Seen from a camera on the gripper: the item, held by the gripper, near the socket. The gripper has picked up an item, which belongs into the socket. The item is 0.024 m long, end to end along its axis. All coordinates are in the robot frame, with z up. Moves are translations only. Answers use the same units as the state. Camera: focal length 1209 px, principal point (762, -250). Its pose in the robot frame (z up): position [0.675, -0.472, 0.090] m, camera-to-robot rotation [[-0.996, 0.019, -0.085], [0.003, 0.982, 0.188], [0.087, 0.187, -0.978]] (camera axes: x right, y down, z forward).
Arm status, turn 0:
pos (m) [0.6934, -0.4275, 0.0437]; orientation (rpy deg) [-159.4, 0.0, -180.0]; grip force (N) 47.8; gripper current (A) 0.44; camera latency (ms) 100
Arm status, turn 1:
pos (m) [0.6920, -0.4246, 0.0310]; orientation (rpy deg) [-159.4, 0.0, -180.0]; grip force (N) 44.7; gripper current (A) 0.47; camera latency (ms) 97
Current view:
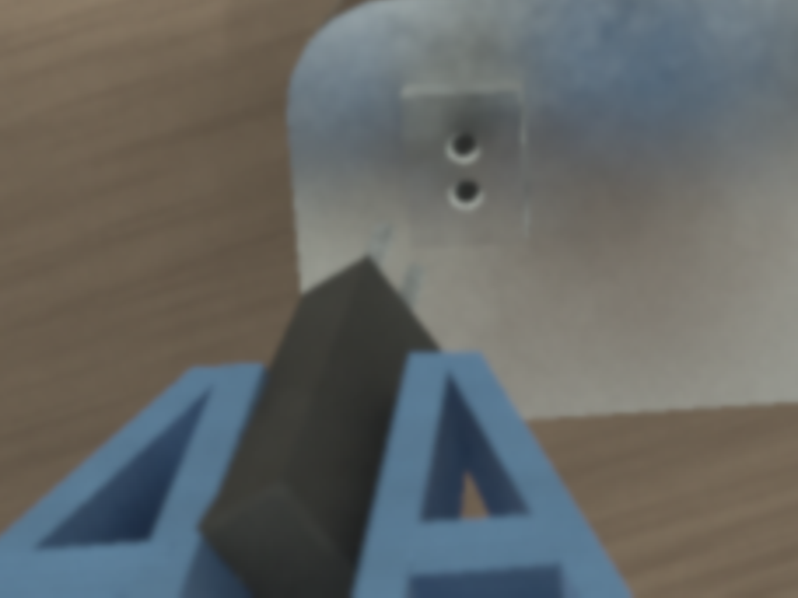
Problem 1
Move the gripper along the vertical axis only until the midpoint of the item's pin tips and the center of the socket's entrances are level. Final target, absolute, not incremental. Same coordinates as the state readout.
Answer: [0.6920, -0.4246, 0.0257]
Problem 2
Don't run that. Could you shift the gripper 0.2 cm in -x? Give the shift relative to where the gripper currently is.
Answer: [-0.0020, 0.0000, 0.0000]
